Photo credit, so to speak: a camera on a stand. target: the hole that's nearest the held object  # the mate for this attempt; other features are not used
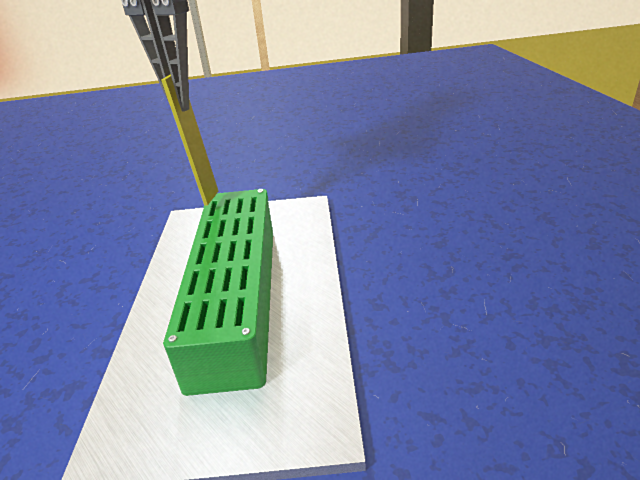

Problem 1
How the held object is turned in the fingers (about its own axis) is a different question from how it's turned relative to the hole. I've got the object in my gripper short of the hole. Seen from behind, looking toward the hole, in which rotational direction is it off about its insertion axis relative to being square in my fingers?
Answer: Counter-clockwise
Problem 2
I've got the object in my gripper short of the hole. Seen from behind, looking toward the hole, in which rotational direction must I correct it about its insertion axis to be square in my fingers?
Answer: Clockwise
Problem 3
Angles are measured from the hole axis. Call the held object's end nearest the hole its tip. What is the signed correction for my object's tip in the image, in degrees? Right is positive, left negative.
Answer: -5°
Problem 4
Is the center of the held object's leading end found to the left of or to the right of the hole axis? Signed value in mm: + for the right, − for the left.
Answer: 0.7
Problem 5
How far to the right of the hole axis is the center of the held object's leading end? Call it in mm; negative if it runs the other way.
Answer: 0.7
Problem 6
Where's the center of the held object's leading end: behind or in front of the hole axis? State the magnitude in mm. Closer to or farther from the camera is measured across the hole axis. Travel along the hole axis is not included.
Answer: behind, 2.1 mm
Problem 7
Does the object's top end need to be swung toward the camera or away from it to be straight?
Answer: The top end needs to be swung toward the camera.
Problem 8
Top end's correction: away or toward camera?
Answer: toward
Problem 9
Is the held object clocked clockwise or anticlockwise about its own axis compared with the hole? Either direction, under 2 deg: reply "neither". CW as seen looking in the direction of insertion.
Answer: clockwise
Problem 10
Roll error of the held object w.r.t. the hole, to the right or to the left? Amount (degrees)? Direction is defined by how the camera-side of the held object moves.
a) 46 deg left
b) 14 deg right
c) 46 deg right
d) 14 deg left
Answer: d
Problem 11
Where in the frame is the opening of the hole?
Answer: (213, 207)
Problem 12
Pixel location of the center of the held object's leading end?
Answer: (211, 198)
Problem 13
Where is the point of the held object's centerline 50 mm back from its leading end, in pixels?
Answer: (192, 140)
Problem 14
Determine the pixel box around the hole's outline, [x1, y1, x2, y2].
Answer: [208, 200, 217, 215]
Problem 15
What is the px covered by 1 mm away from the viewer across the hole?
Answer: 0.6
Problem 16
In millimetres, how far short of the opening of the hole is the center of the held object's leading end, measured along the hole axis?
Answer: 7.5 mm
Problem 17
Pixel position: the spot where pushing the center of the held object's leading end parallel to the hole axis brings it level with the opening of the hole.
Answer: (213, 206)
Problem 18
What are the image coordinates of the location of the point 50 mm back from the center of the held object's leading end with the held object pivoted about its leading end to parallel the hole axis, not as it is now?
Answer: (198, 140)
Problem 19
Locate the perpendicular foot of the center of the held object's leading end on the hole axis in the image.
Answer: (211, 199)
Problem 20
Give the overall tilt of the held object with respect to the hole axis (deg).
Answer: 6 deg
